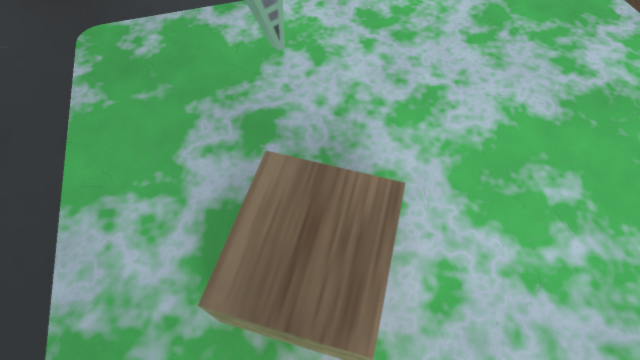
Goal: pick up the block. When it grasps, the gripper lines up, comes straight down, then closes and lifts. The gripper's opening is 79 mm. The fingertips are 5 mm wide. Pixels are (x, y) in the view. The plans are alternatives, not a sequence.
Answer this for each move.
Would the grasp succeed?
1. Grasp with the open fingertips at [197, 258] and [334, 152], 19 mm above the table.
No.
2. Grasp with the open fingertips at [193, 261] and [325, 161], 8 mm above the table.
No.
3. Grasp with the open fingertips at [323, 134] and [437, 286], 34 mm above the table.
No.
